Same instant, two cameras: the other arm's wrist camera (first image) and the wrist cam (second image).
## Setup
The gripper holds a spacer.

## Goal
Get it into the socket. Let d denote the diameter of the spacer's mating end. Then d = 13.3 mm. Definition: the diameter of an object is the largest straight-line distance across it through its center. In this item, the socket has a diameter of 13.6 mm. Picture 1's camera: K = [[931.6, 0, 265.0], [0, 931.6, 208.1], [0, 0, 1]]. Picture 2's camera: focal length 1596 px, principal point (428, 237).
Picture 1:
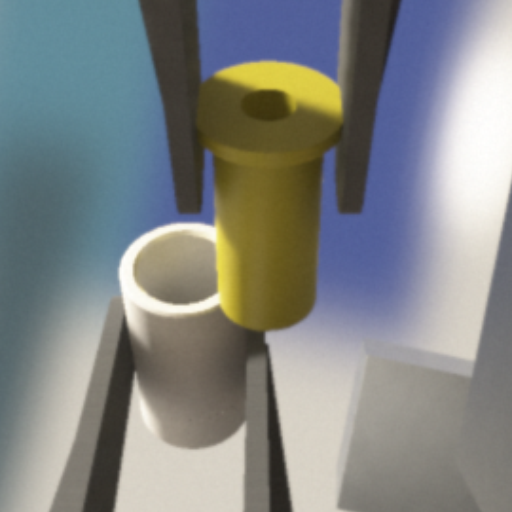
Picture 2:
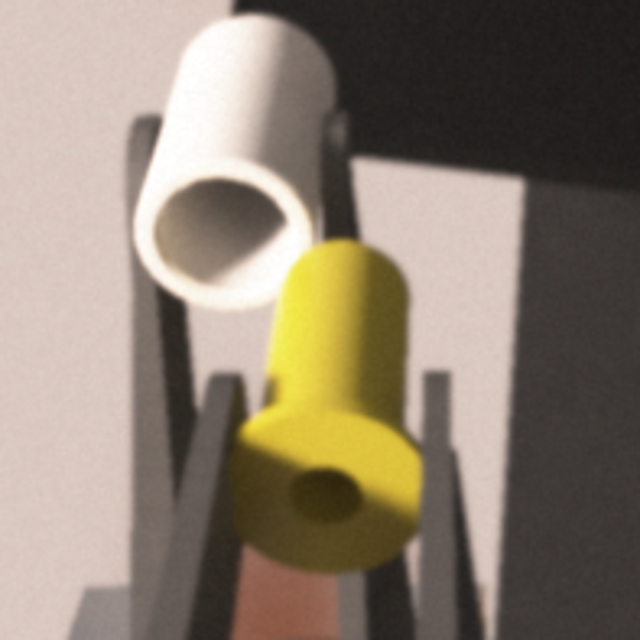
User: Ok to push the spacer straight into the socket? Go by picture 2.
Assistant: No. Swing the spacer's back end 2.2° away from the viewer, pivoting on its tip. Shift the spacer 12.9 mm to the left and 4.0 mm toward the viewer. Then push it straight in.
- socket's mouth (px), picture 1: (184, 266)
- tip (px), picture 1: (267, 294)
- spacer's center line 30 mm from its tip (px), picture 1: (268, 114)
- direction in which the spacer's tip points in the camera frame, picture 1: [0.00, 0.75, 0.66]
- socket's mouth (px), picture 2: (225, 238)
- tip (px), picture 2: (345, 296)
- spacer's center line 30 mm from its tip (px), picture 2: (326, 484)
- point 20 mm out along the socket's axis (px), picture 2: (200, 358)
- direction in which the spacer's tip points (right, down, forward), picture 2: [0.01, -0.51, 0.86]
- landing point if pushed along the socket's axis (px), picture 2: (346, 289)
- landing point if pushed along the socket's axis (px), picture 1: (267, 300)

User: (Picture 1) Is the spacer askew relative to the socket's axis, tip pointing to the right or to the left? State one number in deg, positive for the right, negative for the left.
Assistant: -0.2
